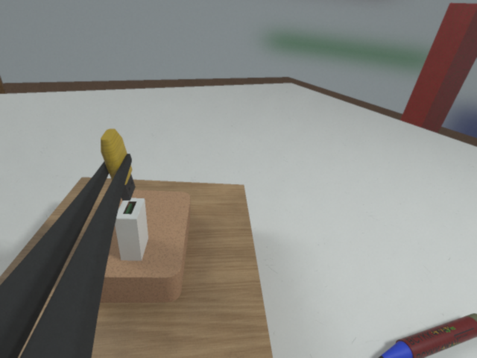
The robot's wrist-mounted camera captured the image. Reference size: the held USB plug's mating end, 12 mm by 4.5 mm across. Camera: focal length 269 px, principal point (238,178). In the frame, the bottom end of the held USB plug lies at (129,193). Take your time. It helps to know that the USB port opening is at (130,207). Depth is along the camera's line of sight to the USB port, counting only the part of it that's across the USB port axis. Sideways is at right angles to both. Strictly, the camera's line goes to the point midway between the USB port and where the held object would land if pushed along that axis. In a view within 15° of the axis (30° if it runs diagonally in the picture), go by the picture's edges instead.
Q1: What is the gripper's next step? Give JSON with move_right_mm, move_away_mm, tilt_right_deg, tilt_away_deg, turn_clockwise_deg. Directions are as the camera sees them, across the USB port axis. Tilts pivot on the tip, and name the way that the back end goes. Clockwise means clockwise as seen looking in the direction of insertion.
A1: {"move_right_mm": -0.5, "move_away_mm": -2.0, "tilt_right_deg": 9, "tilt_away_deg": 4, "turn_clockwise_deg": 0}

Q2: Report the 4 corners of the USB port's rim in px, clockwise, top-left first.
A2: (128,201), (136,201), (131,214), (122,214)

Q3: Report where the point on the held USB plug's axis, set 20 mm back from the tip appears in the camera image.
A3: (119,165)

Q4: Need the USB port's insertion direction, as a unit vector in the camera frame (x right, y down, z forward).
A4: [-0.10, 0.85, 0.51]

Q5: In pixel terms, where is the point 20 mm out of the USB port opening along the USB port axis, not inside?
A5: (126,178)

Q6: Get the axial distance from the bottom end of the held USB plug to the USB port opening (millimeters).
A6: 8.2

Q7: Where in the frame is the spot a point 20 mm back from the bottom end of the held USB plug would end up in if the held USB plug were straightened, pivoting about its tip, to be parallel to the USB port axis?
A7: (125,163)

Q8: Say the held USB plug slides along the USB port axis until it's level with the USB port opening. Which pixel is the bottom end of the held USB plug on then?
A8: (130,205)

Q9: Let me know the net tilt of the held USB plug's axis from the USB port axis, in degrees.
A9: 9.7
